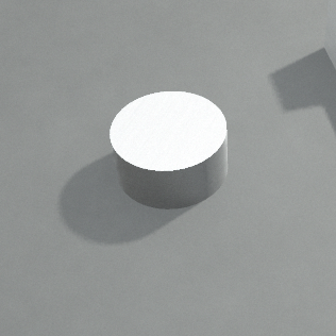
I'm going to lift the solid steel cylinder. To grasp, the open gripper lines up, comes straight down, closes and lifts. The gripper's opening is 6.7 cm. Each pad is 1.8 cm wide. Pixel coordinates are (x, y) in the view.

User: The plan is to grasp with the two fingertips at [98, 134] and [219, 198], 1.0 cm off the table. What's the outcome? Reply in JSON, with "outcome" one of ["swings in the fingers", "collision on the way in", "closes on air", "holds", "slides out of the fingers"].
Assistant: {"outcome": "holds"}
